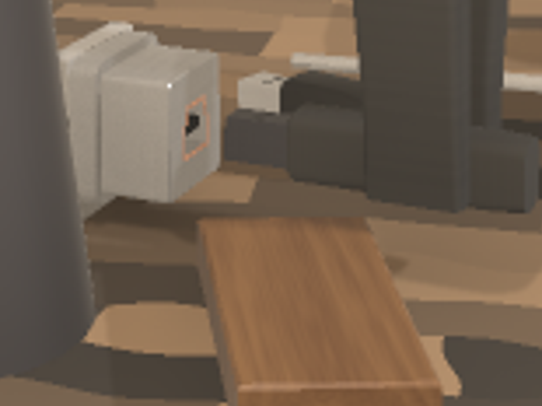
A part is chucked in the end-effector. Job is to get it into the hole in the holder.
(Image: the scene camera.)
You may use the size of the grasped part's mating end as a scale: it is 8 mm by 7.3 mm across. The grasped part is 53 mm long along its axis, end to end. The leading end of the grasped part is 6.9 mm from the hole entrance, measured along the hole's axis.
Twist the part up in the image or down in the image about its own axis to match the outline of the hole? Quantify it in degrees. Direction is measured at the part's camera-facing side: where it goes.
Unclear from this view: somewhere between 4.0 degrees up and 30.0 degrees down. I'd look again from closer, or from another side.
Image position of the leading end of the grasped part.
x=231, y=132
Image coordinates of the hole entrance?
x=195, y=126
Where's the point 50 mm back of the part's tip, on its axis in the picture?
x=516, y=173
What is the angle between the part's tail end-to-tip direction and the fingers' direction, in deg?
90.0 degrees
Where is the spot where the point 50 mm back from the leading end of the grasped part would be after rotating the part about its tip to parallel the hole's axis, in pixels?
x=516, y=173
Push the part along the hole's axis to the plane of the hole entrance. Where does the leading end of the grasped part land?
x=195, y=127
